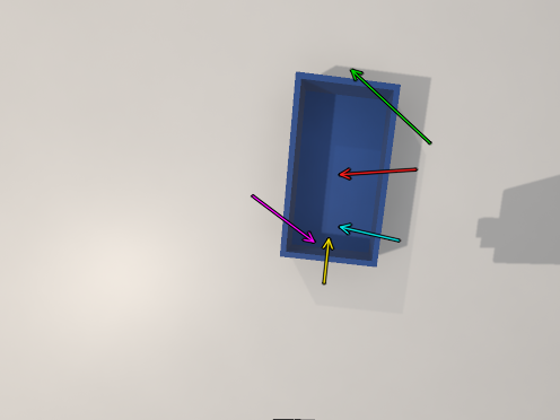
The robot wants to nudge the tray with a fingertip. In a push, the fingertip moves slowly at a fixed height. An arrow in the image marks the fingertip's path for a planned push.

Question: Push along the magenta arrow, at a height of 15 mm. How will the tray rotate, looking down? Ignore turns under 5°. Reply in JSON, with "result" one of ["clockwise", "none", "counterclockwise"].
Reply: {"result": "counterclockwise"}
